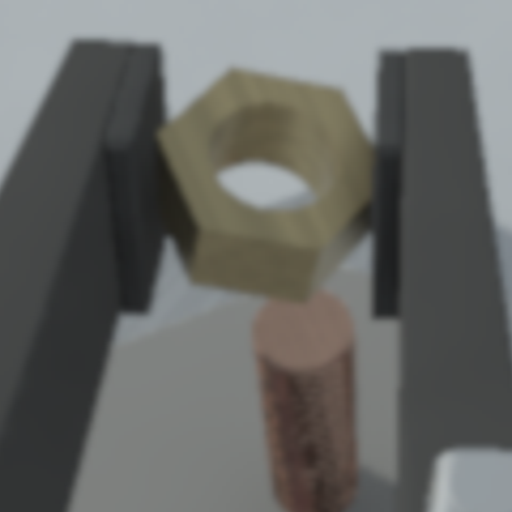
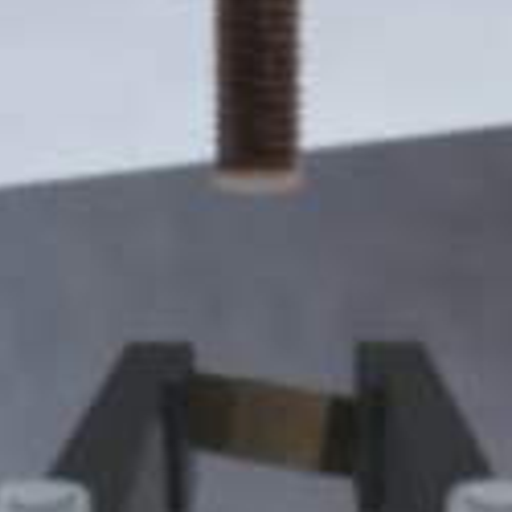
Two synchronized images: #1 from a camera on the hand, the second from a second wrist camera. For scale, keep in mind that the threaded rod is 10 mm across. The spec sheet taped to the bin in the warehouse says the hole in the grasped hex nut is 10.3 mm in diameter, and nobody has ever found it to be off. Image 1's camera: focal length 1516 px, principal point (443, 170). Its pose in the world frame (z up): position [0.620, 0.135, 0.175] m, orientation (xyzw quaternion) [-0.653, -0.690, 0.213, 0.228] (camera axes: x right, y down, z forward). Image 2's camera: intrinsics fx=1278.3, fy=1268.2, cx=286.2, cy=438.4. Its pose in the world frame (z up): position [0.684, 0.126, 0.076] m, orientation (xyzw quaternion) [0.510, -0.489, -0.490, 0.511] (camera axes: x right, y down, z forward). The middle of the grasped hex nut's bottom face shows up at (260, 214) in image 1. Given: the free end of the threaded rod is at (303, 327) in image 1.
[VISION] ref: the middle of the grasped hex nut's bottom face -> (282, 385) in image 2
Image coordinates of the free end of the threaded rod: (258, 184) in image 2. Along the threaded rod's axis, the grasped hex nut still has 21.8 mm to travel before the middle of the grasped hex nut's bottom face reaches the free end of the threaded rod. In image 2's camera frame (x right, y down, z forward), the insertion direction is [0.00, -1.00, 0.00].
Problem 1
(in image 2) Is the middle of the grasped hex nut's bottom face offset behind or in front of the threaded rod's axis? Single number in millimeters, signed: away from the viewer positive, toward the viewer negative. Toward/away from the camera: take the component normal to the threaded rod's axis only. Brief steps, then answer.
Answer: Image 2: leading end at (282, 385), threaded rod at (258, 184)
Image 1: leading end at (260, 214), threaded rod at (303, 327)
Let g be the gap along the axis, d the offset away from image 2's camera, and s the offset to the right in image 2
s ≈ 2.5 mm
In image 2 it looks 21.0 mm out along the axis: 0.98 g + 0.19 d = 21.0
In image 1 it looks 9.6 mm out along the axis: 0.51 g + 0.85 d + 0.12 s = 9.6
Solving: g = 21.8 mm, d = -2.2 mm
Answer: -2.2
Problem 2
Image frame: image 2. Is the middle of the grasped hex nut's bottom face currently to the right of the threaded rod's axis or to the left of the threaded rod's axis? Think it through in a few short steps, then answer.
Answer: Leading end at (282, 385), threaded rod at (258, 184)
Gap along the axis ≈ 21.8 mm
Pushed straight on, it lands at (282, 180)
Its miss has a component of 23.8 px to the right
Scale that way ≈ 9.38 px/mm
Offset = 23.8 / 9.38 = 2.5 mm
Answer: right
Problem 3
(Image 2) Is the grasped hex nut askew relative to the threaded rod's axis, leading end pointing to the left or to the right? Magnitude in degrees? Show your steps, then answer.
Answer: Leading end at (282, 385)
10 mm back along its center line: (263, 477)
If it were straight, that would be at (282, 478)
The difference has a component of 18.2 px to the left
At about 9.45 px/mm, that's 18.2 / 9.45 = 1.9 mm
Its tail end leans asin(1.9 / 10) = 11° that way, so its leading end points to the right
Answer: right, 11°
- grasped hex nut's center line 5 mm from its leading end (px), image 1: (268, 180)
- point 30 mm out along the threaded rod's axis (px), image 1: (288, 135)
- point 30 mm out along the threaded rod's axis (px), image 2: (258, 461)
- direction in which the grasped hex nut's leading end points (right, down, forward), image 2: [0.19, -0.98, 0.00]
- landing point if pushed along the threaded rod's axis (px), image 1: (274, 346)
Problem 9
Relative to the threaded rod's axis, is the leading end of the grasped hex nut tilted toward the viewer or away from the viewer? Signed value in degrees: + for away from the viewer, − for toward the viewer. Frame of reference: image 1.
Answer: 2
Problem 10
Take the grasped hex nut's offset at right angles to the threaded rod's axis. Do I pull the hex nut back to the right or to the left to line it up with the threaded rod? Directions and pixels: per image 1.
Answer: right
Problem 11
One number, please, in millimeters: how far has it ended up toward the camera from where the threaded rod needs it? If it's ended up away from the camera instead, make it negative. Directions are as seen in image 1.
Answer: +1.7 mm
